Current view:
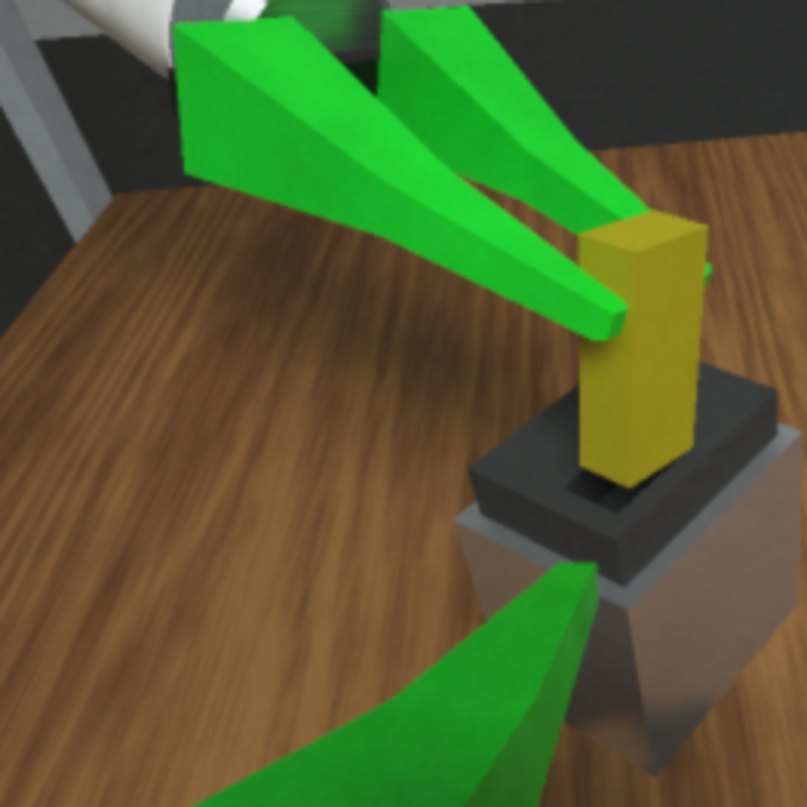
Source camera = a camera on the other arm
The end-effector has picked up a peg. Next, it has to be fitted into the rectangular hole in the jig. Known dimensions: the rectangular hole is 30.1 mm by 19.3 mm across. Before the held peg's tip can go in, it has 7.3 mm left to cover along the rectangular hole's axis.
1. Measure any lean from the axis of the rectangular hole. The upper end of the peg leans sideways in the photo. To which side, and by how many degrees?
Right, 8°
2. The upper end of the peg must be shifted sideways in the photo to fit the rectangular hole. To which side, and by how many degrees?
Left, 8°
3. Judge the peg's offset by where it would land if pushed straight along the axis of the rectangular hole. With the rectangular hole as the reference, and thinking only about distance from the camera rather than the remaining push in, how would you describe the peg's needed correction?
Further from the camera
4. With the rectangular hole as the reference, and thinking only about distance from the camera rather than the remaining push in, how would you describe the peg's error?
Closer to the camera than the target
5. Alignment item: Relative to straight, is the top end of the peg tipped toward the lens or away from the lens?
The top end is tipped 8° away from the lens.
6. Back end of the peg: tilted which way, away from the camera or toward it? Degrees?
Away from the camera, 8°
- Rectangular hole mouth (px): (624, 469)
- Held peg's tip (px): (637, 456)
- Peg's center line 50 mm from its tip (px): (643, 274)
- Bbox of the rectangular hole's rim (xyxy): [561, 429, 685, 514]
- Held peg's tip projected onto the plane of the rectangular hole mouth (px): (640, 477)
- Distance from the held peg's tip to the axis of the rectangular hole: 5.6 mm
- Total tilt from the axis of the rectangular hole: 11°
